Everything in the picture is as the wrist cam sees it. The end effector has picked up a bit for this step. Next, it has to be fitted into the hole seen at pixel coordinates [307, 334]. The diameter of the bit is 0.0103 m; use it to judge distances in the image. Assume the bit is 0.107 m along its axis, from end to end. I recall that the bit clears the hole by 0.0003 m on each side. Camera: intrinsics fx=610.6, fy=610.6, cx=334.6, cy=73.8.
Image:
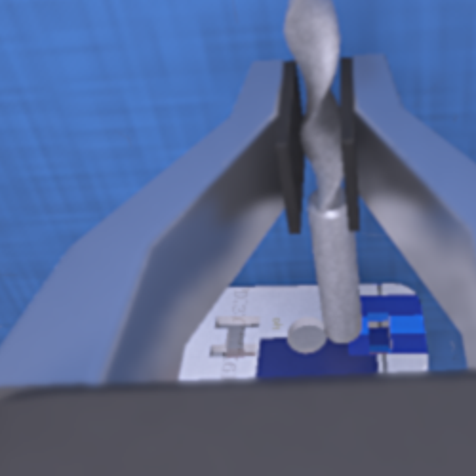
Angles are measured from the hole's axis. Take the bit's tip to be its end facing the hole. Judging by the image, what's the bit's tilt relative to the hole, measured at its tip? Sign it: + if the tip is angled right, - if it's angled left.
2°
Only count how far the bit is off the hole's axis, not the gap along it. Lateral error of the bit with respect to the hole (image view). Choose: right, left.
Right
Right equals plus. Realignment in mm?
-9.8 mm
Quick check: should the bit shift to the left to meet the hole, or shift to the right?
It should shift to the left.
